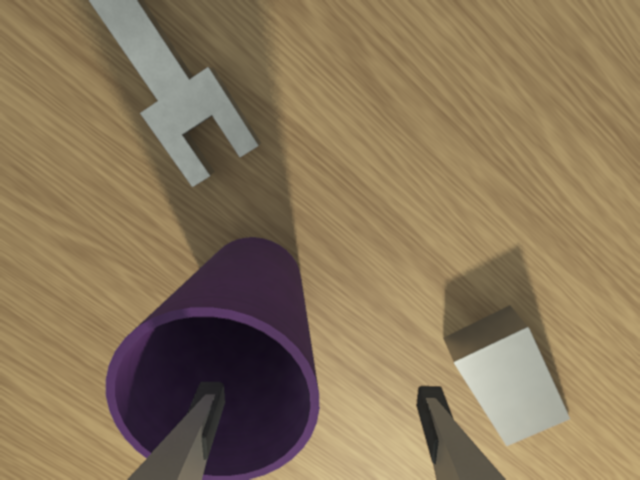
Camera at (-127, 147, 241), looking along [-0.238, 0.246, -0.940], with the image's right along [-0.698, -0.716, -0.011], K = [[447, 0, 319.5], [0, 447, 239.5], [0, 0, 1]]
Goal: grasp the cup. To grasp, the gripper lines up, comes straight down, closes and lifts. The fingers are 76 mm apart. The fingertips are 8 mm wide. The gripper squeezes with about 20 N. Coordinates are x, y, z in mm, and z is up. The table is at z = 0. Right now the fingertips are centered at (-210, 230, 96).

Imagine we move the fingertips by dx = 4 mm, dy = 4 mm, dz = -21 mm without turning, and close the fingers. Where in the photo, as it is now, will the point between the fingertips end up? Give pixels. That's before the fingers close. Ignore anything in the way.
(308, 363)

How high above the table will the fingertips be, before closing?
75 mm

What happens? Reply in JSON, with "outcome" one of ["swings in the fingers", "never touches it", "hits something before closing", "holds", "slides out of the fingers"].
{"outcome": "holds"}

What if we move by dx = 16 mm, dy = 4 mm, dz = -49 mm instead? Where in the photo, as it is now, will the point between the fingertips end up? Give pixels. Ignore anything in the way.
(293, 312)

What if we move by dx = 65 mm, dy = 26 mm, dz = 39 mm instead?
(100, 402)

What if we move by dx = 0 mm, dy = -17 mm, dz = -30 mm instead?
(348, 329)

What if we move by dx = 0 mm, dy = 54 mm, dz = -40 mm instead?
(244, 403)

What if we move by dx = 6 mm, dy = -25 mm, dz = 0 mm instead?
(356, 347)

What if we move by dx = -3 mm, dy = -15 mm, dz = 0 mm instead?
(353, 378)

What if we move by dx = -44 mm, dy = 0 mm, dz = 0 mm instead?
(393, 456)

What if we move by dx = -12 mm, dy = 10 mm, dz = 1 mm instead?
(323, 428)
